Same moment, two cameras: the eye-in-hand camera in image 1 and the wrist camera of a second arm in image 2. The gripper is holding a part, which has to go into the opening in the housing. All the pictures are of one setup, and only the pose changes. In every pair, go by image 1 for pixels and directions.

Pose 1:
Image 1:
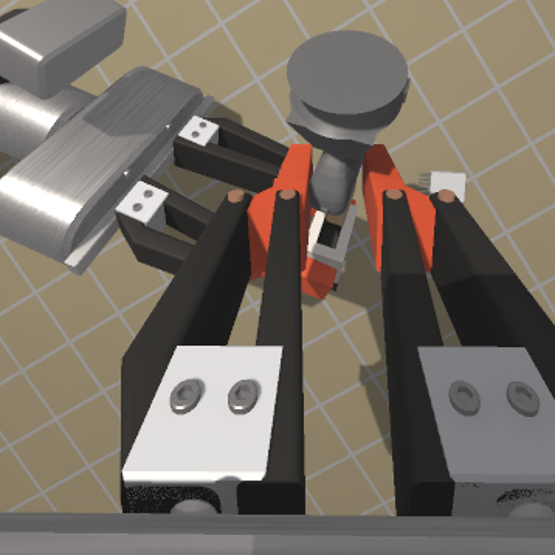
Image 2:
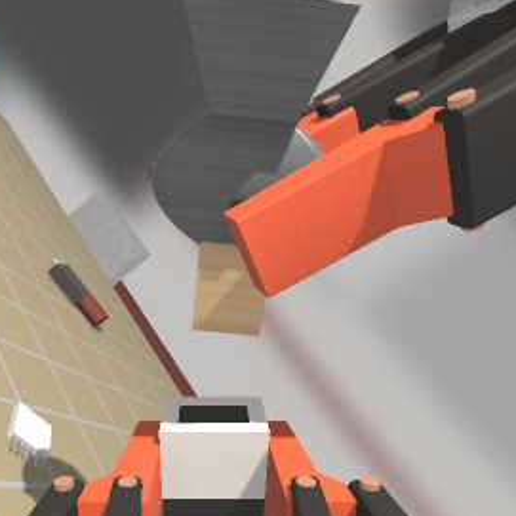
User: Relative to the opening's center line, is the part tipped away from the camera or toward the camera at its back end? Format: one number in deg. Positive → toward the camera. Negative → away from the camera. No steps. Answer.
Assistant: 5
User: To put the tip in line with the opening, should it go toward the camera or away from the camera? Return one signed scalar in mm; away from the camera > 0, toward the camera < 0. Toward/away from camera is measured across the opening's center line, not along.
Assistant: 4

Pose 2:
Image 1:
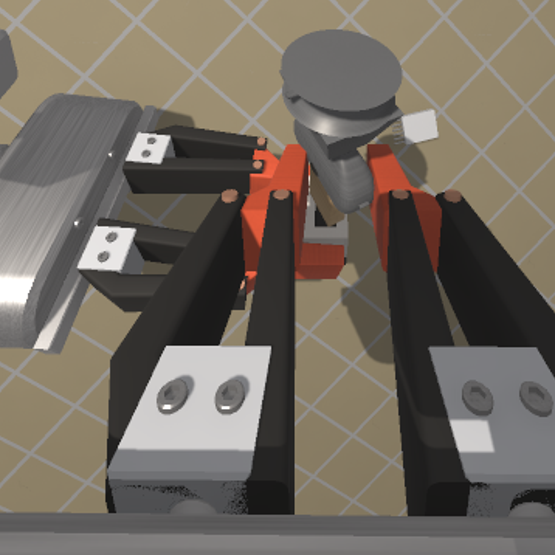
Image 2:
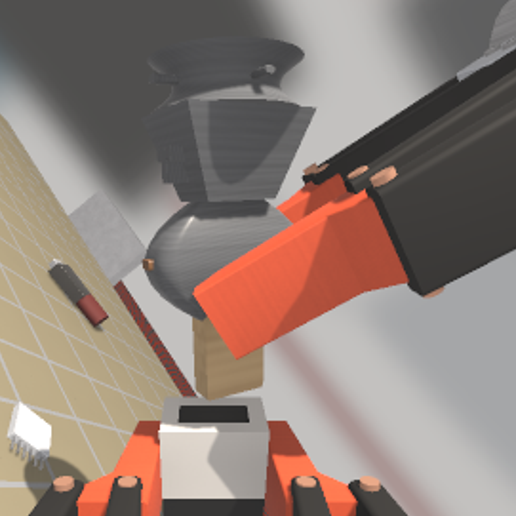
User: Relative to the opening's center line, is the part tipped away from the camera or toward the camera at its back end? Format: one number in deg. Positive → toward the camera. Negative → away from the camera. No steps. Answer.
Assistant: -2
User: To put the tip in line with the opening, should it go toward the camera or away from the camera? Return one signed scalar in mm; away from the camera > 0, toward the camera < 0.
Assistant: 5

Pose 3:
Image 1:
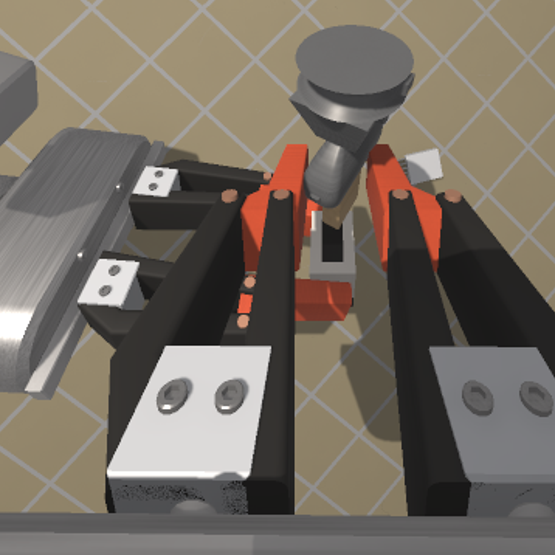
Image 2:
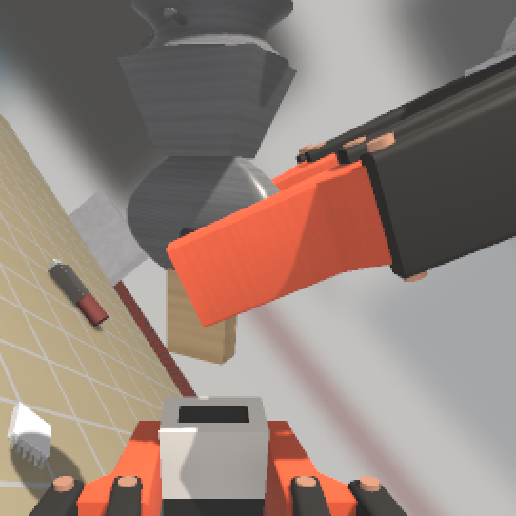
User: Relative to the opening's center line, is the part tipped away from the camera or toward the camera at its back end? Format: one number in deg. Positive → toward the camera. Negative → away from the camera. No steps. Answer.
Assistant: 2
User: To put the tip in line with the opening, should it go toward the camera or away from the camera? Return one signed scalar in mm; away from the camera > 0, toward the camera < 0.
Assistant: -4

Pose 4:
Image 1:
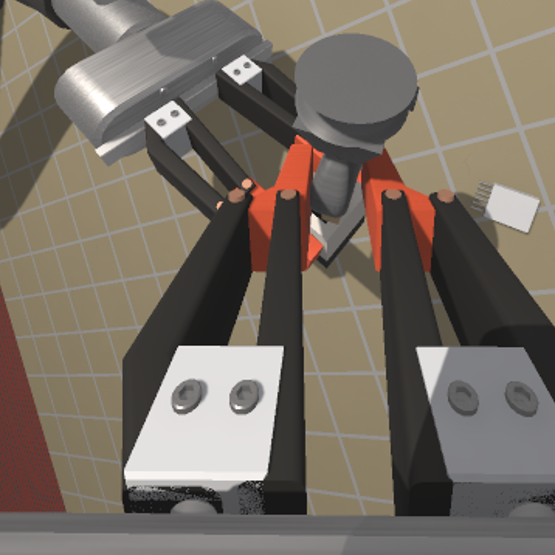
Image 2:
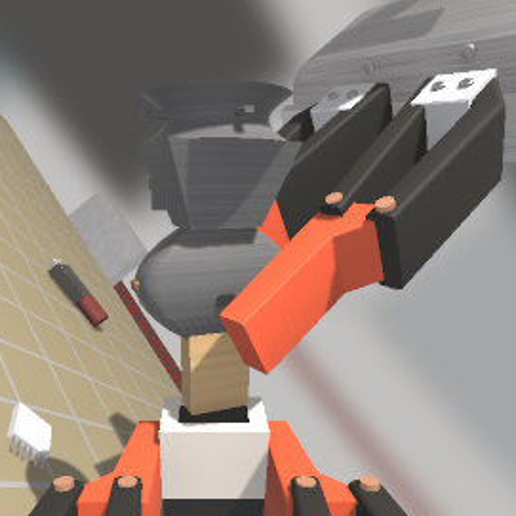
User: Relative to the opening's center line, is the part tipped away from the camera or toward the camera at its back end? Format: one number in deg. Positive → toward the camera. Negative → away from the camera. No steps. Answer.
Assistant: 2
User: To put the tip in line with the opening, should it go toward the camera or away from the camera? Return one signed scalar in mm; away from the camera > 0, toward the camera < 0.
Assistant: 2

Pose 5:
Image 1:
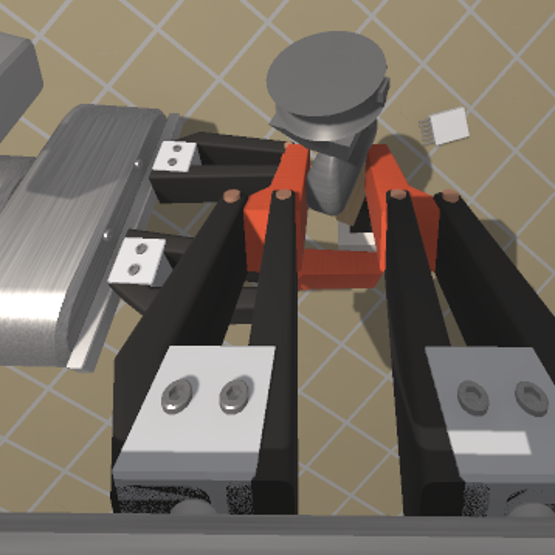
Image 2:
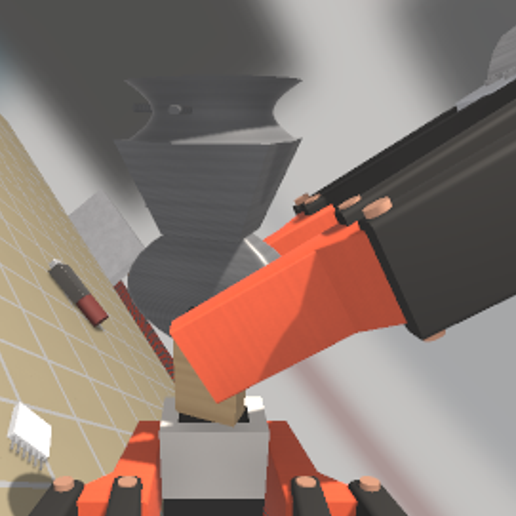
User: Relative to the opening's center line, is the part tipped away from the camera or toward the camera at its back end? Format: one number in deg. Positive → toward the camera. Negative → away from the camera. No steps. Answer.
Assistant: 0
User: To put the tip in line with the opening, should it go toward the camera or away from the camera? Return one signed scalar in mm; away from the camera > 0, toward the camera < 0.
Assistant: -1

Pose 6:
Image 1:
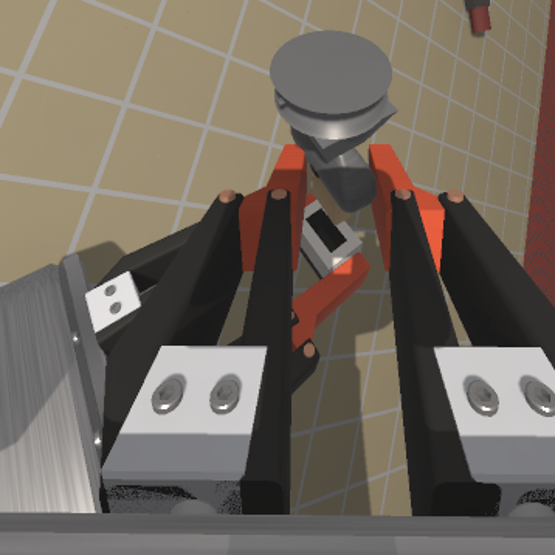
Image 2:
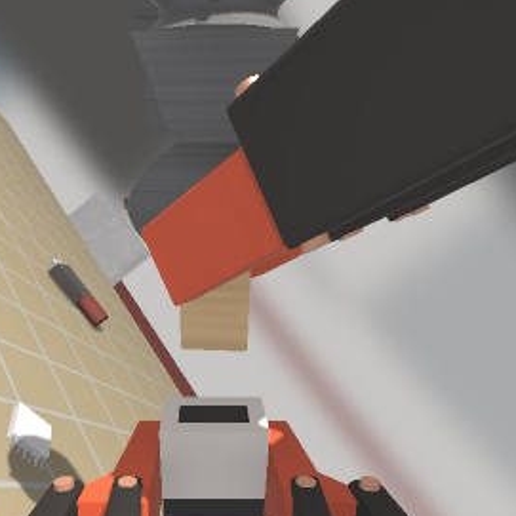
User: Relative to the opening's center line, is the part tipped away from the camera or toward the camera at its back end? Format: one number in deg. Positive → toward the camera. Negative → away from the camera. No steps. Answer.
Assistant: 0
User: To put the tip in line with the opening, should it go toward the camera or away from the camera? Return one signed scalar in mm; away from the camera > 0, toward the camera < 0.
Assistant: -2
